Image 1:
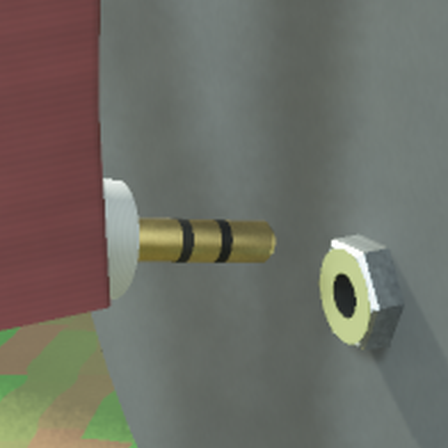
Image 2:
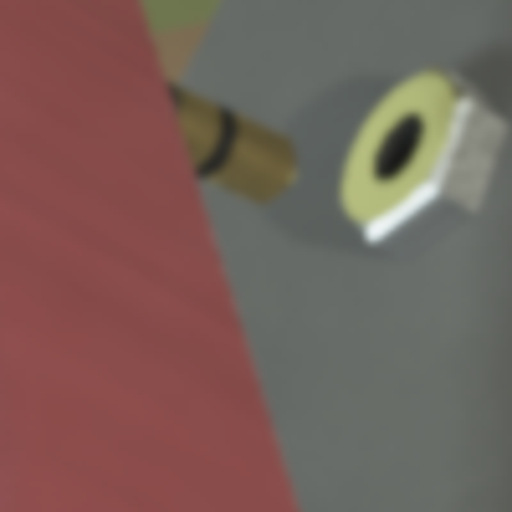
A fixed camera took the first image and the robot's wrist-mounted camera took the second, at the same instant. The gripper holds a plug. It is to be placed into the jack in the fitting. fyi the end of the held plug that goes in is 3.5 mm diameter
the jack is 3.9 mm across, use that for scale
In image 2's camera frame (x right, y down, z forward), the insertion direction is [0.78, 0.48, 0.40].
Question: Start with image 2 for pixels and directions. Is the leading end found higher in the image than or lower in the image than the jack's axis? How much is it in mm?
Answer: lower, 4.0 mm

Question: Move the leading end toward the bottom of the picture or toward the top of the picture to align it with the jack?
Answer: up

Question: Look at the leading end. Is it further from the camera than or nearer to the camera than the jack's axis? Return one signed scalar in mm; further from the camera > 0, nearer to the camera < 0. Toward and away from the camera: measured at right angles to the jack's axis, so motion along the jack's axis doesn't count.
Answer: -4.5

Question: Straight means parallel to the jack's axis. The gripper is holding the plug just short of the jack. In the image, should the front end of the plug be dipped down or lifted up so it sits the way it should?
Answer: down

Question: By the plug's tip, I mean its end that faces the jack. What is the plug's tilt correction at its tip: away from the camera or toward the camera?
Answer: The tip needs 9.4° toward the camera.

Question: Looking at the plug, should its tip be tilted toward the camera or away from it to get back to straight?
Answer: toward
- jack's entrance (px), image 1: (344, 295)
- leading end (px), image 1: (268, 242)
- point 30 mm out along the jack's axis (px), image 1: (22, 362)
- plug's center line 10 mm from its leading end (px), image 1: (159, 240)
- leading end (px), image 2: (278, 172)
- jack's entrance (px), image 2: (398, 148)
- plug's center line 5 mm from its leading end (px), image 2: (199, 136)
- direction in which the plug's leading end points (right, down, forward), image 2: [0.75, 0.37, 0.54]
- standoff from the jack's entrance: 7.3 mm
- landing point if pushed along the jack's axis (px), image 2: (395, 241)
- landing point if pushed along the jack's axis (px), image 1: (345, 227)
